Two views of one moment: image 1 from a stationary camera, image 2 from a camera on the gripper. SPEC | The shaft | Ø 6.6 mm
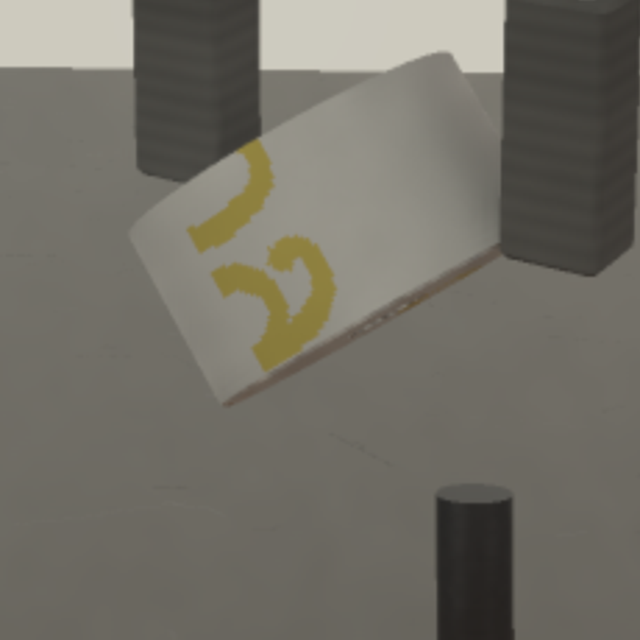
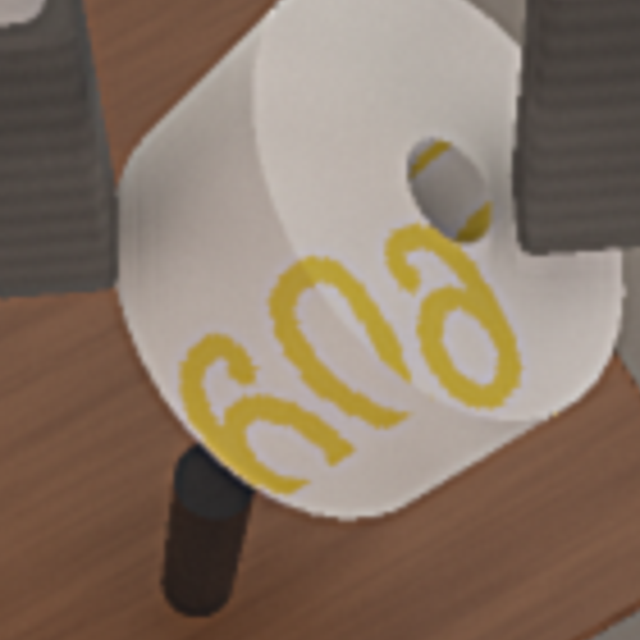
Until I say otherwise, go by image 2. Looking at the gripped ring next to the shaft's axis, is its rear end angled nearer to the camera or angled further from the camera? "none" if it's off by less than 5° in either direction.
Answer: Further

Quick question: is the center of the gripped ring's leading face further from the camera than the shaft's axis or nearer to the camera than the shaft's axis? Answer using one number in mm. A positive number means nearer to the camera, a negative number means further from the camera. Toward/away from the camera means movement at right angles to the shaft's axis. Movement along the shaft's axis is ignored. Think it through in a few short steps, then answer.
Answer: Image 2: lower end at (296, 311), shaft at (215, 479)
Image 1: lower end at (386, 316), shaft at (474, 493)
Let g be the gap along the axis, d the offset away from image 2's camera, and s the offset to the right in image 2
s ≈ 3.4 mm
In image 2 it looks 12.5 mm out along the axis: 0.38 g + 0.93 d - 0.03 s = 12.5
In image 1 it looks 14.4 mm out along the axis: 0.97 g - 0.19 d + 0.16 s = 14.4
Solving: g = 15.7 mm, d = 7.1 mm
Answer: -7.1

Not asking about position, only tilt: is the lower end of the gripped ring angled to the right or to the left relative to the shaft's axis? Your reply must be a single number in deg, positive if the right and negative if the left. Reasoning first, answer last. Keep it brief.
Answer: Lower end at (296, 311)
10 mm back along its center line: (386, 241)
If it were straight, that would be at (312, 240)
The difference has a component of 72.7 px to the right
At about 14.97 px/mm, that's 72.7 / 14.97 = 4.9 mm
Its rear end leans asin(4.9 / 10) = 29° that way, so its lower end points to the left
Answer: -29

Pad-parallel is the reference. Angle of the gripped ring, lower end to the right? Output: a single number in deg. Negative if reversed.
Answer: -39
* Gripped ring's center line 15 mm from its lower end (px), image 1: (298, 160)
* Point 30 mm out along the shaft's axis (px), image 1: (471, 141)
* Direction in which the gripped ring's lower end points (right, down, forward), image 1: [0.49, 0.86, -0.18]
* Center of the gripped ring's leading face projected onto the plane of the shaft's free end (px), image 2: (275, 403)
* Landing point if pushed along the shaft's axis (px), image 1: (388, 502)

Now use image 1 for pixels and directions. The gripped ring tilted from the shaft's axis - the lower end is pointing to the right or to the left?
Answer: Right

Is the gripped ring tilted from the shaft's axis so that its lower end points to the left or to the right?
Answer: Right

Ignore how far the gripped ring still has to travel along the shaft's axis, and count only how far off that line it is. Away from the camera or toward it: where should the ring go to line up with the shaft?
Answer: Away from it
